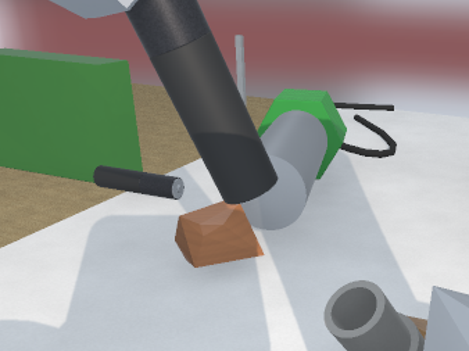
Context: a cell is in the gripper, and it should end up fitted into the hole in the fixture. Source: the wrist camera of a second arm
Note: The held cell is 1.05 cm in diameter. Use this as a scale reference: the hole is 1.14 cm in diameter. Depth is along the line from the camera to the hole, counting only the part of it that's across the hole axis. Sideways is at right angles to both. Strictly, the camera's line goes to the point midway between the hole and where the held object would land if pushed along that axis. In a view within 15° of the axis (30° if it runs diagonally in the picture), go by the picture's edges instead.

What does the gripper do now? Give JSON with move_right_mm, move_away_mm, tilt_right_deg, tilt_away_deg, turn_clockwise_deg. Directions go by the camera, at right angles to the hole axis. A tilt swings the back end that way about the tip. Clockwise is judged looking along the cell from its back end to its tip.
{"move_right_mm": 1.2, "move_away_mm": -1.9, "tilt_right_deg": -12, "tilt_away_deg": -15, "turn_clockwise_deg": 0}
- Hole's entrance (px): [353, 308]
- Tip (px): [251, 190]
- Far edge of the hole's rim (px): [342, 293]
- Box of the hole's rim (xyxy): [331, 287, 376, 330]
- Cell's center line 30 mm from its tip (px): [167, 18]
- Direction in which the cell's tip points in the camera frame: [0.34, 0.79, 0.51]
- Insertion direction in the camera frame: [0.40, 0.55, 0.73]
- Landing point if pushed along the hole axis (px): [345, 306]
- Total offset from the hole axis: 2 mm
